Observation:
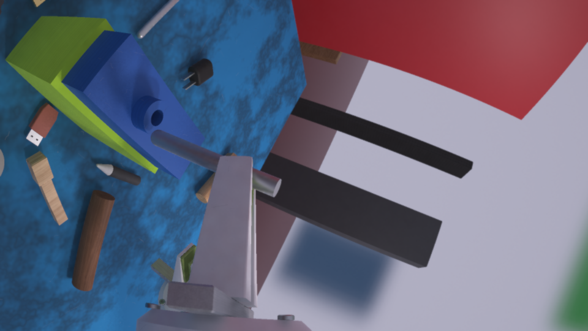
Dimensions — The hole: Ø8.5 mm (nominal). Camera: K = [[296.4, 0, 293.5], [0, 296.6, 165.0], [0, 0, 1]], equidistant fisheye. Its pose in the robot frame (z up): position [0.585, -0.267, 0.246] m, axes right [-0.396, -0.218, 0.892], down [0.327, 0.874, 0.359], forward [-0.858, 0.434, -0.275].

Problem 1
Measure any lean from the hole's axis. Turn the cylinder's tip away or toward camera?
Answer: away

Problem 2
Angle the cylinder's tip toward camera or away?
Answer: away

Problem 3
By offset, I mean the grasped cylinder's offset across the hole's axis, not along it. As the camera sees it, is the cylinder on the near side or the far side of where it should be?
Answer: the near side

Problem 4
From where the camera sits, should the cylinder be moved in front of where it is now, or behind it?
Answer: behind

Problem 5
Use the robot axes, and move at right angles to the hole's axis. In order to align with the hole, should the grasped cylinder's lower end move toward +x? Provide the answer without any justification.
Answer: no

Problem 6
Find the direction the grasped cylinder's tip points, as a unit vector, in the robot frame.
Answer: [0.09, -0.03, -1.00]

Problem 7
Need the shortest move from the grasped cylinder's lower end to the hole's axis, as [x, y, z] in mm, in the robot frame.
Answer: [-5.6, -6.7, 0.0]

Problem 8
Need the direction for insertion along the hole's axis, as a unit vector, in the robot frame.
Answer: [0.00, 0.00, -1.00]

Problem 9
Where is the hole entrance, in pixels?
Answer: (157, 117)

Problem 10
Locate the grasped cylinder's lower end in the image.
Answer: (152, 135)

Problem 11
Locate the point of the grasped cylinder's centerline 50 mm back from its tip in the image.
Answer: (241, 173)

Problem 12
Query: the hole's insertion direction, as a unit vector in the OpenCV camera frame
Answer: [-0.89, -0.36, 0.28]

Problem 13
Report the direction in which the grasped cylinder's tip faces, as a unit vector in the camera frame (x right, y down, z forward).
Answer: [-0.92, -0.35, 0.18]

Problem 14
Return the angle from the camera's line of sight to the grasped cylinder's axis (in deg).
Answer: 52°

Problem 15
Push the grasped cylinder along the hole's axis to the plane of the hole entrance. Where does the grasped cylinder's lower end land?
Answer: (148, 133)

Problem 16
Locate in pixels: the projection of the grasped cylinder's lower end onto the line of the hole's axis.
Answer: (161, 119)

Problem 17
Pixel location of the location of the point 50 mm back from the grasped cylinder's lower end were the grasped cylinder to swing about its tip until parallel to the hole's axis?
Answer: (235, 174)
